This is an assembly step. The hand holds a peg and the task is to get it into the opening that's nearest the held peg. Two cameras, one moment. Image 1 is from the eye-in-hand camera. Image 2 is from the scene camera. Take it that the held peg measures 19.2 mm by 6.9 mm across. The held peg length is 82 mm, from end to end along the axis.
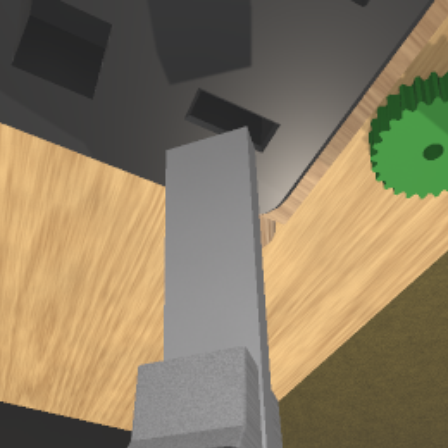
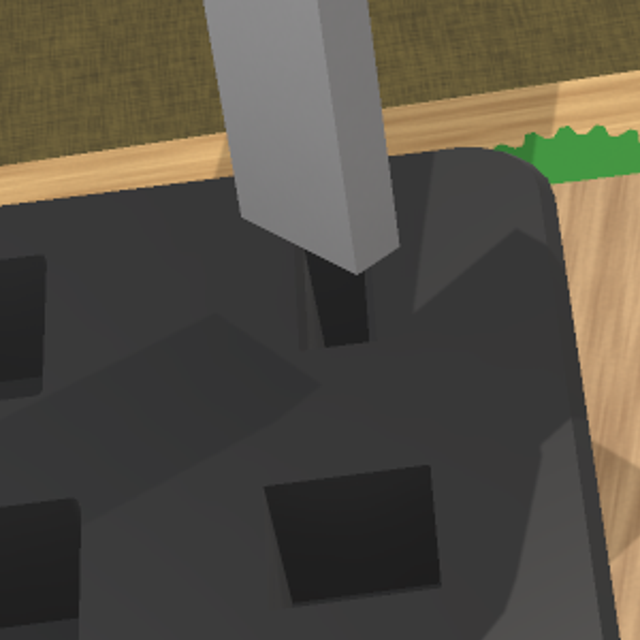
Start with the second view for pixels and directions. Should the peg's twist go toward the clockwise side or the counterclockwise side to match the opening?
clockwise

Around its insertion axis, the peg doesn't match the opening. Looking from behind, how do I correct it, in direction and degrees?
Clockwise by 43°

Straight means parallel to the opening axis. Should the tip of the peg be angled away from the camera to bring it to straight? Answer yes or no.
yes

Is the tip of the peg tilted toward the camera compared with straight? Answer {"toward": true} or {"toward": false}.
{"toward": true}

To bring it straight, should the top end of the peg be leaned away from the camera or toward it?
Lean it 6 degrees toward the camera.

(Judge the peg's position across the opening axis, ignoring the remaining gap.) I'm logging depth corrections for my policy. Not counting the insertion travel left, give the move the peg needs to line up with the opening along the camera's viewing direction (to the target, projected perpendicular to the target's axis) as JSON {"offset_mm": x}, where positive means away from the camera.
{"offset_mm": 4.8}

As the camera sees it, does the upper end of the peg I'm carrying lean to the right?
Yes

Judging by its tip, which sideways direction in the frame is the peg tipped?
Left
